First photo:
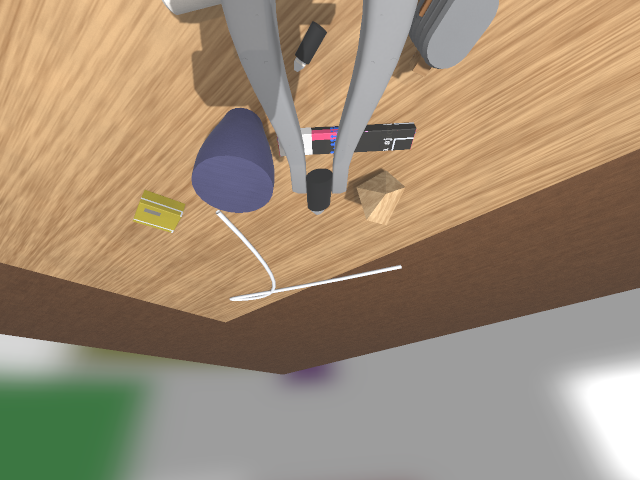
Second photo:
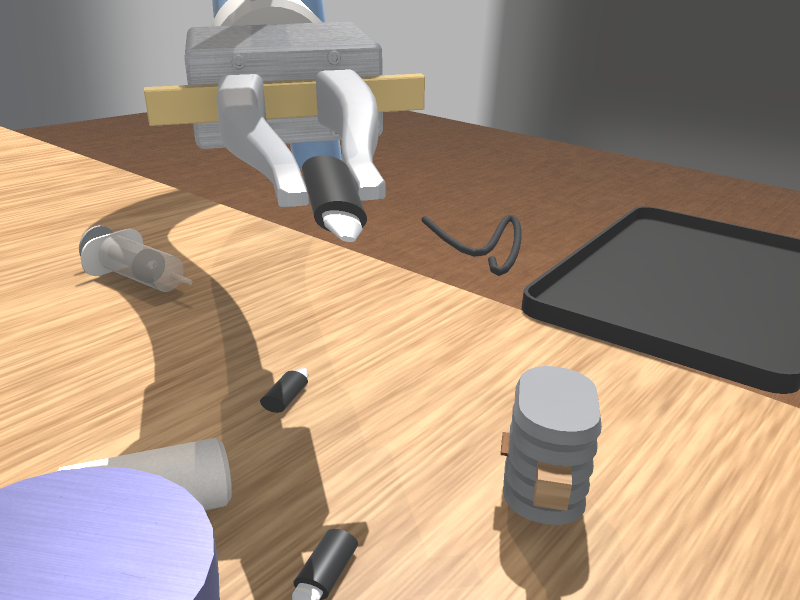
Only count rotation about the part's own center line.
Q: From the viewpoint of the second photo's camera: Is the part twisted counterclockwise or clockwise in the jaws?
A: Clockwise
